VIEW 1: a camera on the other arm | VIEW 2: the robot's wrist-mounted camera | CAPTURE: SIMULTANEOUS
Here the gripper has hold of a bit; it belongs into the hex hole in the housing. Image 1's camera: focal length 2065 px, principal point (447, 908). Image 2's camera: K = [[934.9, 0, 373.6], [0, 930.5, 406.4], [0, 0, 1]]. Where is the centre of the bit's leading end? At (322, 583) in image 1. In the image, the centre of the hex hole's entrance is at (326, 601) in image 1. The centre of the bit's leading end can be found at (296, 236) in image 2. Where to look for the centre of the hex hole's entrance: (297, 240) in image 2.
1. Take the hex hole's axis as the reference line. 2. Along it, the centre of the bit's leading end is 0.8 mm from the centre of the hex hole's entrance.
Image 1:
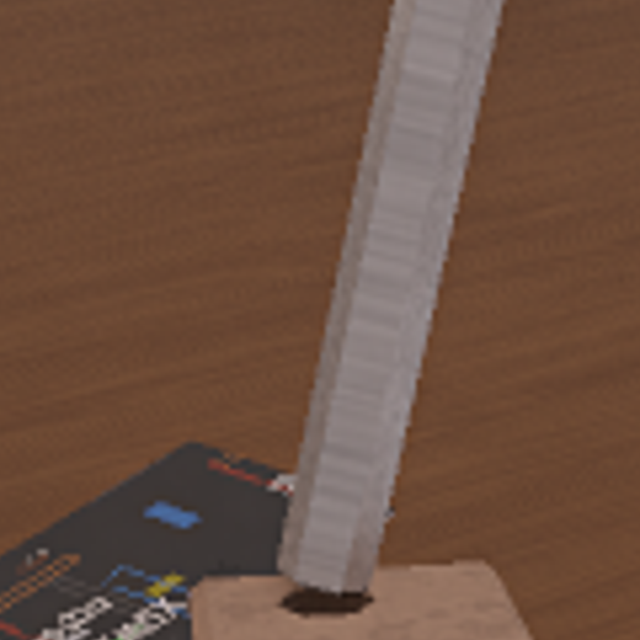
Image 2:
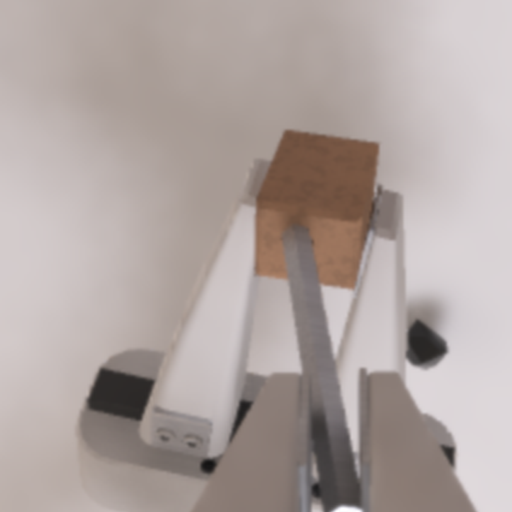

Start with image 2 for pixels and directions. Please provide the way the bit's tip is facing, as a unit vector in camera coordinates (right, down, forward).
[-0.15, -0.65, 0.75]

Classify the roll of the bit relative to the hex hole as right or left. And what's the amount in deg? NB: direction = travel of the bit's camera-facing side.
Right, 14 degrees

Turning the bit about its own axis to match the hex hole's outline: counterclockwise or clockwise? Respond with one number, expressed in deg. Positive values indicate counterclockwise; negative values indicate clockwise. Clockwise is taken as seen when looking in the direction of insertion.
14

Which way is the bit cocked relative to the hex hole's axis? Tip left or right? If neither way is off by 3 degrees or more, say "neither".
Left

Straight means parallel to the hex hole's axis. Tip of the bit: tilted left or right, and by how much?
Left by 14°

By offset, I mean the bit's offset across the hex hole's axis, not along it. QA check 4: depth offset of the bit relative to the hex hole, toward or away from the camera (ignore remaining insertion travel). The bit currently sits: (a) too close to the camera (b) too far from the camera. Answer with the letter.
a

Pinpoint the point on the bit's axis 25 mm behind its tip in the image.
(308, 303)

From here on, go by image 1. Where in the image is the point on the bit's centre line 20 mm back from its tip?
(385, 292)

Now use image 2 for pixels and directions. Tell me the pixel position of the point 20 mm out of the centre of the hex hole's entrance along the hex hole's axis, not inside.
(279, 294)

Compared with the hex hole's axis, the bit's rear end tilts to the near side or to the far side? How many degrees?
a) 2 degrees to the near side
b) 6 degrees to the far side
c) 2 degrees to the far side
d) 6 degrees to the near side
d

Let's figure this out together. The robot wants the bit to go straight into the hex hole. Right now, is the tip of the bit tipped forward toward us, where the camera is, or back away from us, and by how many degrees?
Back away from us, 6 degrees.

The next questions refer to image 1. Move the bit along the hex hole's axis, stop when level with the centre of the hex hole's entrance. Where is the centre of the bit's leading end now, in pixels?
(322, 594)

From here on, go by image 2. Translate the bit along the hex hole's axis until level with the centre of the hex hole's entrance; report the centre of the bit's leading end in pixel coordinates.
(297, 234)

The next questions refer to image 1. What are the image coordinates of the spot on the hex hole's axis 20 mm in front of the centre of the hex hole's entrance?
(312, 304)

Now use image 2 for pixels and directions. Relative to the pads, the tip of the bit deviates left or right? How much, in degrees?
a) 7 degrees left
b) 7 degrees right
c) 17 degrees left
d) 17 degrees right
a

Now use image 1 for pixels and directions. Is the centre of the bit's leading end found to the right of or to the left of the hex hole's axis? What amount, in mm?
Left, 0.2 mm

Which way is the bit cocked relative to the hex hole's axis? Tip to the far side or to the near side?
Near side

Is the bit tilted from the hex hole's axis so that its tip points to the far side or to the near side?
Near side
